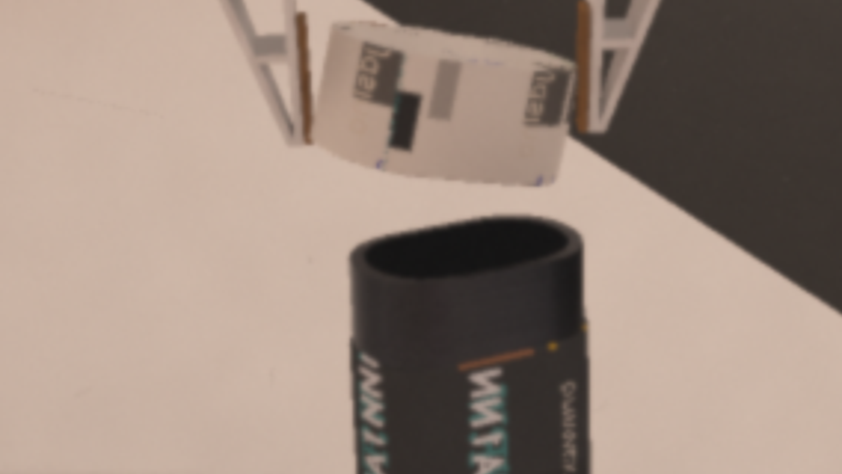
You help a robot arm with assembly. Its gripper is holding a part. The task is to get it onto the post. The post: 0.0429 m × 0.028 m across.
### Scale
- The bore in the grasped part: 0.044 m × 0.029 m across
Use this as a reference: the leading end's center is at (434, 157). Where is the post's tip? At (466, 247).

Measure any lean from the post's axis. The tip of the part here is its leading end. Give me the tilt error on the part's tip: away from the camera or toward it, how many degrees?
Toward the camera, 4.7°
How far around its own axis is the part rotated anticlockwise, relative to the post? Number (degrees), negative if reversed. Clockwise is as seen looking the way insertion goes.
1.9
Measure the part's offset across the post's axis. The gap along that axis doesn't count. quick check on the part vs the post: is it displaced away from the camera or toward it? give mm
away from the camera, 15.0 mm
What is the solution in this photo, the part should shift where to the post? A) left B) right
B
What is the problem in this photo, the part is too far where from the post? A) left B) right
A
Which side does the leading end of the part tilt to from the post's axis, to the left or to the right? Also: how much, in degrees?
Left, 13.5 degrees
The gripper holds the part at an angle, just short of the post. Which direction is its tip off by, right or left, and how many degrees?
Left, 13.5 degrees
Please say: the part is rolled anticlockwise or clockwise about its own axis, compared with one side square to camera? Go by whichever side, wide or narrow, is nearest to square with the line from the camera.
Anticlockwise
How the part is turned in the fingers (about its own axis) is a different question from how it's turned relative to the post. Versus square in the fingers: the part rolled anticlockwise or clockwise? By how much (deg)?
Anticlockwise, 24.3 degrees
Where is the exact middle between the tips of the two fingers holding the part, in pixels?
(446, 133)
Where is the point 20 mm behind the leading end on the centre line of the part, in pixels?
(456, 54)
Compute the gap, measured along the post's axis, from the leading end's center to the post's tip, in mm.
12.5 mm
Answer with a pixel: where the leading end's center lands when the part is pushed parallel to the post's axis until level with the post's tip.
(437, 221)
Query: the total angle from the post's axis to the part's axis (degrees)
14.2 degrees
